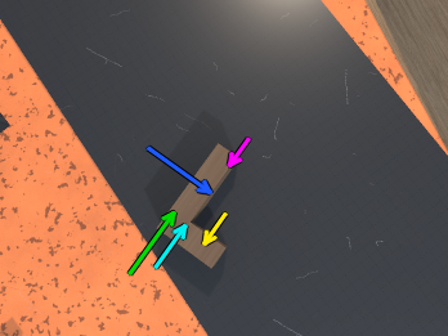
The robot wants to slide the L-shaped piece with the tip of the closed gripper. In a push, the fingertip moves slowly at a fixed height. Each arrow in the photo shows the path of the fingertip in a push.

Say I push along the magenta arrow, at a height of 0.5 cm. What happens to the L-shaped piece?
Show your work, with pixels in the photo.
The push goes from (248, 139) to (229, 165).
In the photo, it goes mostly down.
The center of mass is at (200, 207).
The push's line passes through the center of mass.
Pushing down, through the center of mass, slides it with almost no turn.
Answer: It slides along with almost no turn.
